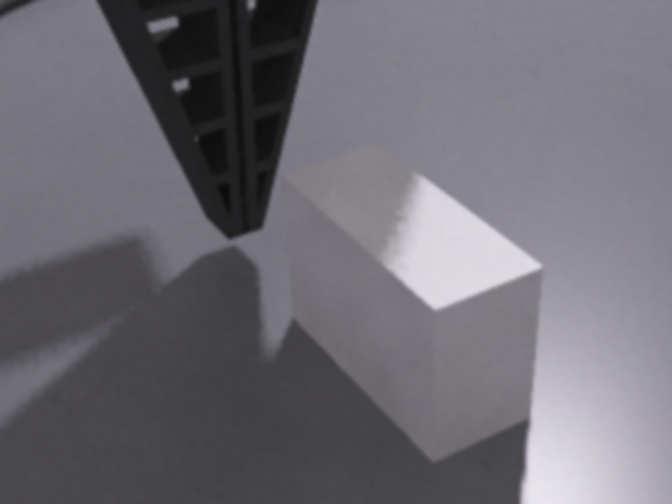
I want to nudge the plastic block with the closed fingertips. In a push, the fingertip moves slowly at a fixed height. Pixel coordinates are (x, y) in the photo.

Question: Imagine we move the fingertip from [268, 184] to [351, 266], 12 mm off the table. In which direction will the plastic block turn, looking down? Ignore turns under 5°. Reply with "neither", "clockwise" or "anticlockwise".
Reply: neither
